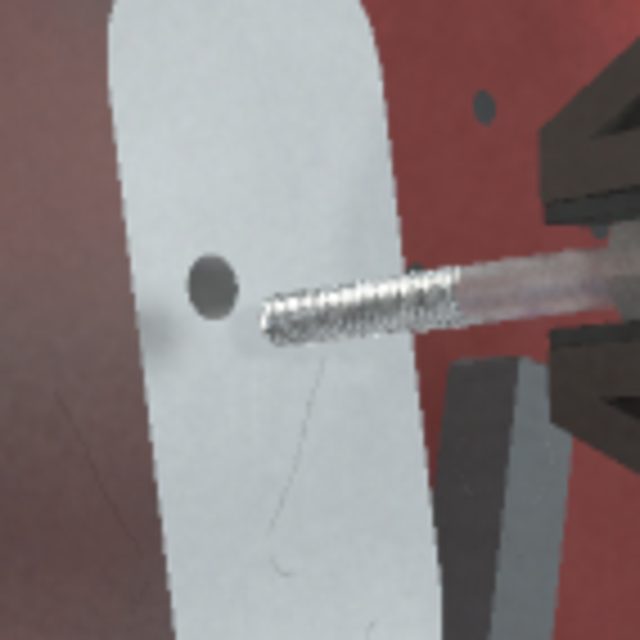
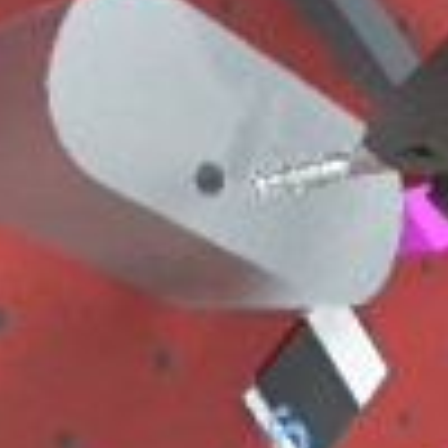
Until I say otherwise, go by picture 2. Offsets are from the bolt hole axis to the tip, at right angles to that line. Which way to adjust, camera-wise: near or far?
Near.
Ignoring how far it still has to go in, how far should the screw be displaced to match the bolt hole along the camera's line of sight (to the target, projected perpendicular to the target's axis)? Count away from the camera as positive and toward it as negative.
-2.5 mm
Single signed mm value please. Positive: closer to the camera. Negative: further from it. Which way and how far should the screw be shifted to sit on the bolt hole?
2.5
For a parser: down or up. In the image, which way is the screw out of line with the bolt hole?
down
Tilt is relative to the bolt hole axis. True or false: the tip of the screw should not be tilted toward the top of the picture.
False
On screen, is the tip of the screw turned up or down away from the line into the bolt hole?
down
